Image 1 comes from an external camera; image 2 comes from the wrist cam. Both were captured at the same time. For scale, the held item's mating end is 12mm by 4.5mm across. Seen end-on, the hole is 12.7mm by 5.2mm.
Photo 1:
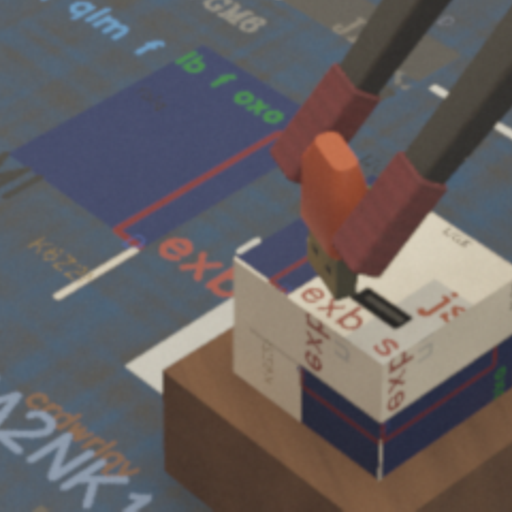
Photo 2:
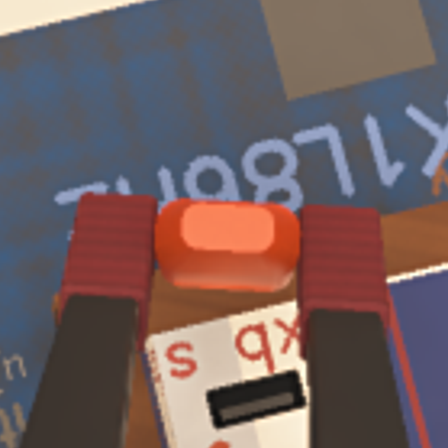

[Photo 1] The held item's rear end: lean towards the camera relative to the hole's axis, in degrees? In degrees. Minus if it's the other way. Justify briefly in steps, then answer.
Tip at (332,277)
30 mm back along its center line: (335,159)
If it were straight, that would be at (335,147)
The difference has a component of 11.2 px nearer to the camera
At about 3.53 px/mm, that's 11.2 / 3.53 = 3.2 mm
Its rear end leans asin(3.2 / 30) = 6° that way, so its tip points further from the camera
Final answer: +6
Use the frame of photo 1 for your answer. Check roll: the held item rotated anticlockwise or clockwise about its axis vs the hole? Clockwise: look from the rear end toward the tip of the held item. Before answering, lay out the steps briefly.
Across its tip, its midline runs from (321,281) to (343,273)
Matched to the hole, that would run from (323,283) to (340,270)
So it's rolled about 17° clockwise
Final answer: clockwise
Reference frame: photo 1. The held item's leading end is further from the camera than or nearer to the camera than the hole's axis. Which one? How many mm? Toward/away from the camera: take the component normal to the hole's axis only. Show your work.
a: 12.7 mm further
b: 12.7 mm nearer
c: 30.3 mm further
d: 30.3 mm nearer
Tip at (332,277), hole at (381,308)
Gap along the axis ≈ 18.3 mm
Pushed straight in, it lands at (330,351)
Its miss has a component of 45.5 px nearer to the camera
Scale that way ≈ 3.59 px/mm
Offset = 45.5 / 3.59 = 12.7 mm
Final answer: b
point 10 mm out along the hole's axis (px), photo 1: (383,268)
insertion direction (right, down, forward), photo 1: [-0.01, 0.84, 0.54]
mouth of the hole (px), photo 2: (256,399)
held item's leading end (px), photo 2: (225,271)
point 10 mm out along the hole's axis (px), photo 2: (265,397)
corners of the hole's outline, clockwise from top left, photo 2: (204,390), (298,367), (308,407), (213,430)
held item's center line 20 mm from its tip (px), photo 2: (227,245)
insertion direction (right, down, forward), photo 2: [-0.06, 0.23, 0.97]
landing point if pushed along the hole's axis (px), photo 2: (211,283)
